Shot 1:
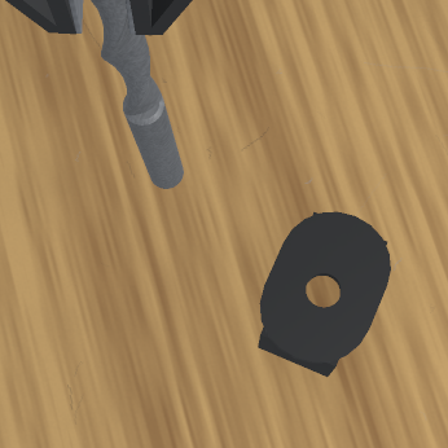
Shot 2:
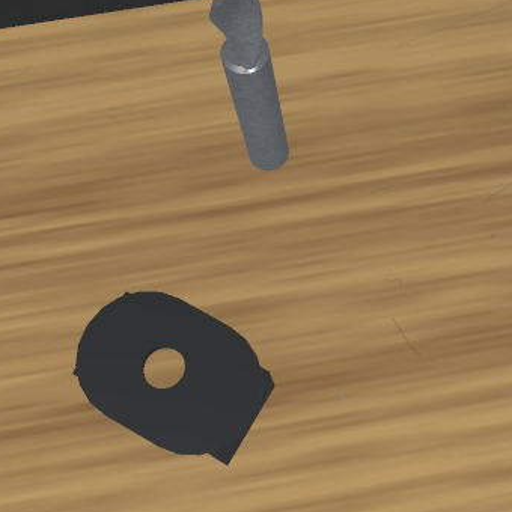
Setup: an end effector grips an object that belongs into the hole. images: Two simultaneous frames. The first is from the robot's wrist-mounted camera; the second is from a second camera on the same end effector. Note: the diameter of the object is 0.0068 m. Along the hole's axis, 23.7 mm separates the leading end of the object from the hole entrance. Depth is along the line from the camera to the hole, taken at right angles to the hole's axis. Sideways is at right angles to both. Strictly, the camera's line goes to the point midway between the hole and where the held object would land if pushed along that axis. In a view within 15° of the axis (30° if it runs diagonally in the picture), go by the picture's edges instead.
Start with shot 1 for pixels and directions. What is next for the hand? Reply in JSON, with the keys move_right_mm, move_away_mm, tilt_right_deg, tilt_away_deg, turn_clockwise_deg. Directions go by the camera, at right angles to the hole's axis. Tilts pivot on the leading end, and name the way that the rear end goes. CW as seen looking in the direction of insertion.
{"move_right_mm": 34.9, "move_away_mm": -14.6, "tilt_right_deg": 3, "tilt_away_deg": 3, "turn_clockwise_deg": 0}
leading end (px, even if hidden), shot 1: [167, 173]
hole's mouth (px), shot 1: [323, 290]
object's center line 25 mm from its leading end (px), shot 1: [147, 117]
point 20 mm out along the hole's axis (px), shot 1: [335, 263]
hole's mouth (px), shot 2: [163, 367]
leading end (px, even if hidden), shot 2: [269, 154]
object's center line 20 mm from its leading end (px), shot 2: [253, 89]
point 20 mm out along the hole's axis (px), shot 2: [139, 342]
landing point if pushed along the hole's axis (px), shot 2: [279, 206]
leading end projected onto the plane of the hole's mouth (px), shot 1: [175, 217]
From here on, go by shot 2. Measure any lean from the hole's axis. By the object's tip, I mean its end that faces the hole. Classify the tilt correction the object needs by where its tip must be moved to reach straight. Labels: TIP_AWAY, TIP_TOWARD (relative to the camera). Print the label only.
TIP_AWAY
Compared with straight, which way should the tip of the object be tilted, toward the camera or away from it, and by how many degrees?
Away from the camera, 4°
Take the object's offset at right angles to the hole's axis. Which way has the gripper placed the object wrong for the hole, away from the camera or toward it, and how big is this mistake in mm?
Away from the camera, 19.9 mm.
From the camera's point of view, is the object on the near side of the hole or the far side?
The far side.
